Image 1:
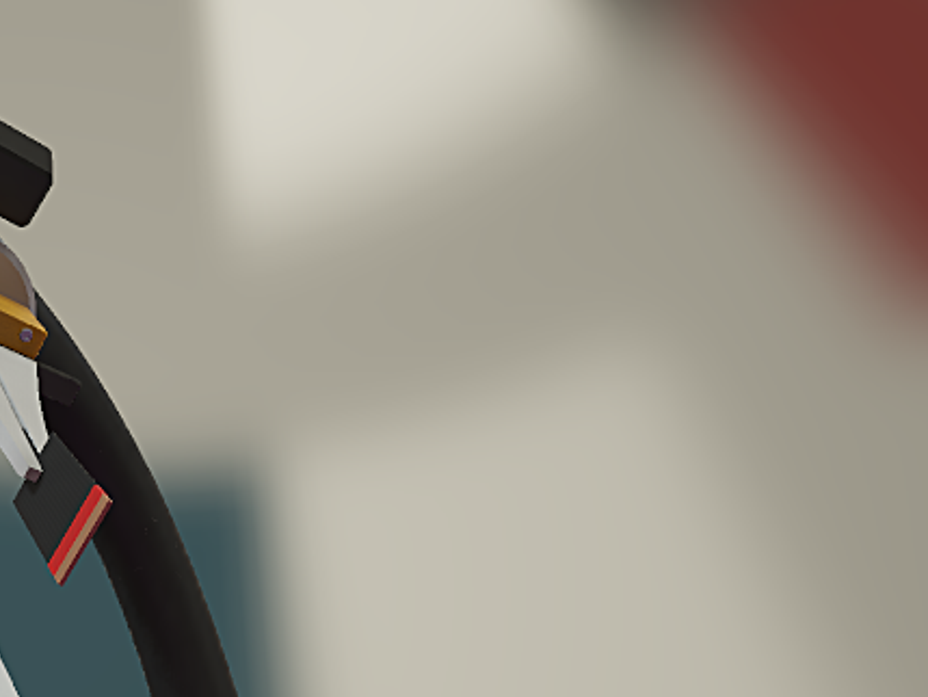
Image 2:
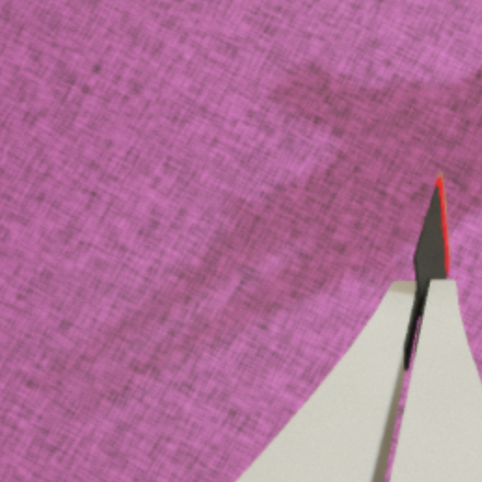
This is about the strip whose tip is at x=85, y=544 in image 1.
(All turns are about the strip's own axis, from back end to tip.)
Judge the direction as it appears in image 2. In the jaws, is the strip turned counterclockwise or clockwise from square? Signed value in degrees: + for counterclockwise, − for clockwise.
3
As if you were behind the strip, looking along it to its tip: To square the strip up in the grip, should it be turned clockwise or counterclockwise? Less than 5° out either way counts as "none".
none
